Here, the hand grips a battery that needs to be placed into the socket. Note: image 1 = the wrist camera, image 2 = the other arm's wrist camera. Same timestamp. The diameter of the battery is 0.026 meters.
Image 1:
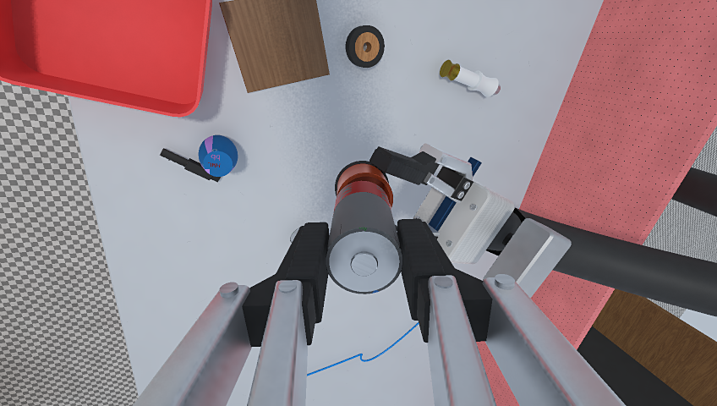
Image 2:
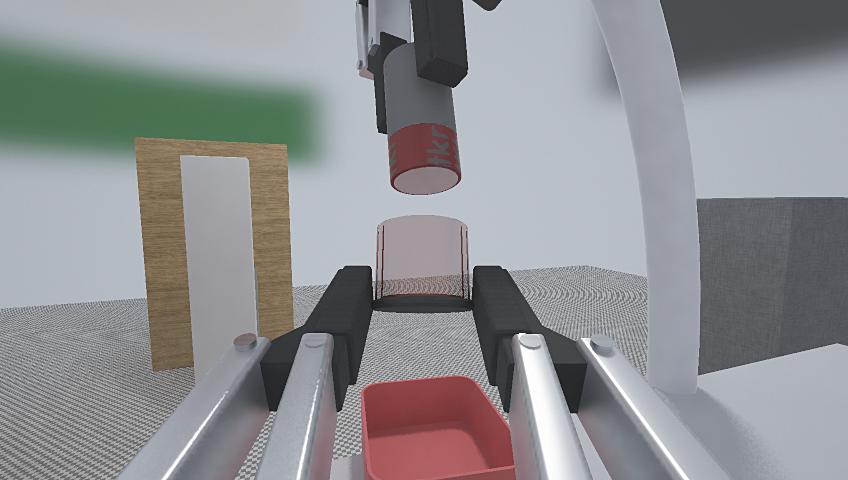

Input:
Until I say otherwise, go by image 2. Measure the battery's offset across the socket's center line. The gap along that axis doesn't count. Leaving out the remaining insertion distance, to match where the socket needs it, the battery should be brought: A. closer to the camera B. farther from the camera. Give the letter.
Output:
A
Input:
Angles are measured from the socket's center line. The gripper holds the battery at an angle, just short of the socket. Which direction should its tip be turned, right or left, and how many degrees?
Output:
Left, 4 degrees
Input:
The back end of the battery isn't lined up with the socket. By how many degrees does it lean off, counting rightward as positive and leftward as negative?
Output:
-4°
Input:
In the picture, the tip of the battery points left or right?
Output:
right
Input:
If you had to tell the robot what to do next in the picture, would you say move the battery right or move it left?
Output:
I'd say move it left.
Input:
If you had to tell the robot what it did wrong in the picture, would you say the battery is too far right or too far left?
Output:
I'd say it's too far right.
